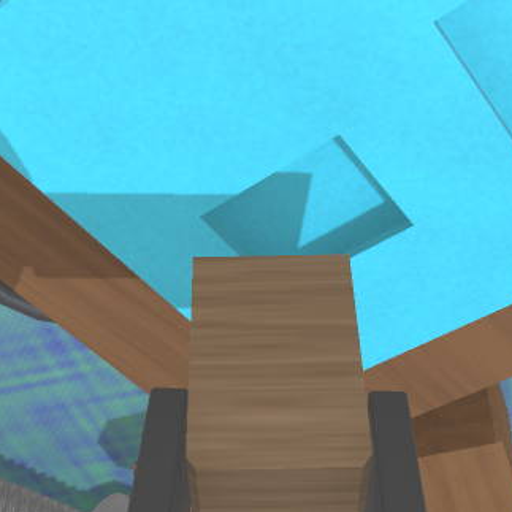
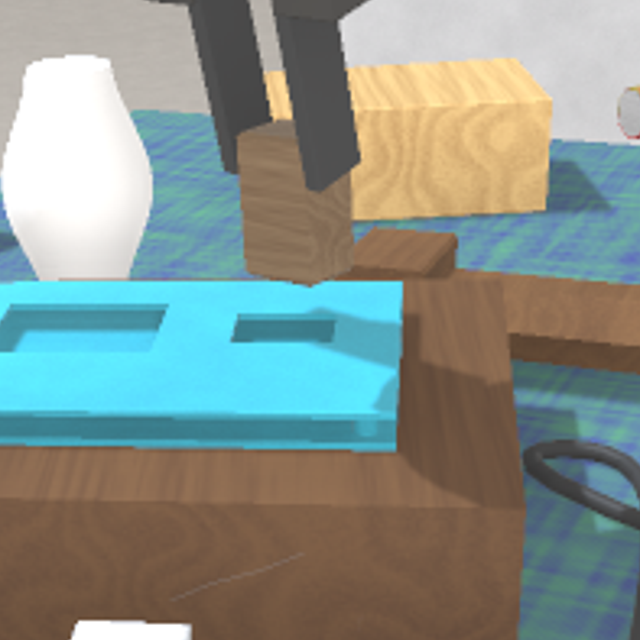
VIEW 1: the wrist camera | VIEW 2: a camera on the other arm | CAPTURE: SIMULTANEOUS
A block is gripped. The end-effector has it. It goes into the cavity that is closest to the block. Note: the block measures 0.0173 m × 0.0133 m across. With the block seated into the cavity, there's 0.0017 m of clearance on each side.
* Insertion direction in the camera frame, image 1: [0.03, -0.76, 0.65]
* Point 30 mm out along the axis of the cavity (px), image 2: (281, 184)
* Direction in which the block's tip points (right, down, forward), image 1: [-0.01, -0.75, 0.66]
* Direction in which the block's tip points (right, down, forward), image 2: [0.10, 0.89, 0.45]
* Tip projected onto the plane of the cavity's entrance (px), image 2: (300, 331)
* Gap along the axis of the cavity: 12.5 mm
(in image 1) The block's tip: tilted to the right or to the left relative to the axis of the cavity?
Left
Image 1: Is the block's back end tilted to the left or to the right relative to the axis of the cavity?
Right
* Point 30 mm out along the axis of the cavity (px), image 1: (308, 410)
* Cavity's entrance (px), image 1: (306, 221)
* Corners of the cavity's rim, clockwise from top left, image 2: (238, 312), (336, 312), (332, 342), (229, 342)
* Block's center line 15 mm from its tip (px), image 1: (274, 392)
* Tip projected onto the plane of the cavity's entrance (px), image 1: (272, 222)
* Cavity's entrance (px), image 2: (284, 327)
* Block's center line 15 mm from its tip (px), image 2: (295, 200)
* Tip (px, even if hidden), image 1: (270, 293)
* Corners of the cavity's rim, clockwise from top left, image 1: (199, 216), (338, 134), (414, 225), (279, 294)
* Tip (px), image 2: (299, 273)
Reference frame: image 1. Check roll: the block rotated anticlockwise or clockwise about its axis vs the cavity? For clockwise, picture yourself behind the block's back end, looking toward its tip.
Clockwise
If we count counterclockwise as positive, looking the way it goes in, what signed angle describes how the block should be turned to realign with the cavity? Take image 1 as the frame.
37°
